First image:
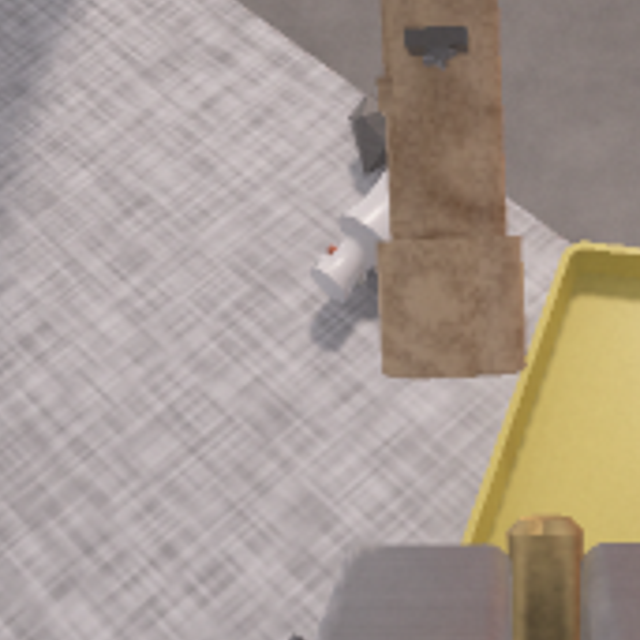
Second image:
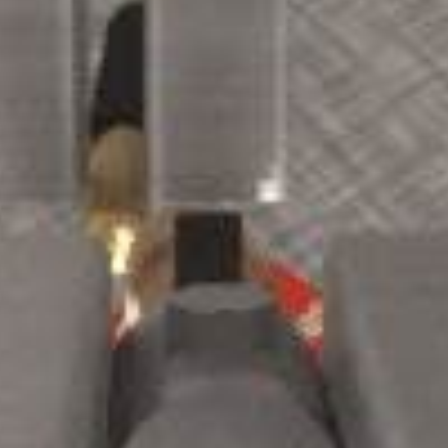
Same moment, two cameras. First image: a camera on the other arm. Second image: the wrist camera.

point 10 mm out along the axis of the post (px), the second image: (108, 283)
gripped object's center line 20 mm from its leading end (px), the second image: (205, 341)
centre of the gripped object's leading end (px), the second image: (195, 270)
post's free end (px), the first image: (544, 518)

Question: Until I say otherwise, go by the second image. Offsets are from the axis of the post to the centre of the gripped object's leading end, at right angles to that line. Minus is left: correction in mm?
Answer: -7 mm

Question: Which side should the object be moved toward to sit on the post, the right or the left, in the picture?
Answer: left
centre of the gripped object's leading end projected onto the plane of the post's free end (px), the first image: (456, 520)
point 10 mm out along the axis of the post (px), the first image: (543, 386)

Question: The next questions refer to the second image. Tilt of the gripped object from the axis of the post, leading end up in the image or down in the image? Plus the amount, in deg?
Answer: 1° down

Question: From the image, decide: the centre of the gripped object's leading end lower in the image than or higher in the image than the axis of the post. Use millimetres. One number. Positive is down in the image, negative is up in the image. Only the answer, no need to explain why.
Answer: -1
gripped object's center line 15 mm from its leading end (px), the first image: (446, 170)
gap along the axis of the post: 11 mm

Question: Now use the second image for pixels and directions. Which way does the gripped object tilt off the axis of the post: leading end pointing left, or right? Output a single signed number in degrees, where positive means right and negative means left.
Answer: -2

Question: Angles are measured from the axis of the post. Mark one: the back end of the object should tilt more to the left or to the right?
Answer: left
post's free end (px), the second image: (112, 249)
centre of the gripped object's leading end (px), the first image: (454, 373)
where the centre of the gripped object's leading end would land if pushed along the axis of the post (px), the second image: (194, 234)
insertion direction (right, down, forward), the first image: [0.01, 1.00, 0.07]

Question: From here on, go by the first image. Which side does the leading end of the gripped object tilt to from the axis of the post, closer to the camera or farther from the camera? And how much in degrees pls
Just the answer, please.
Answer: 1° farther
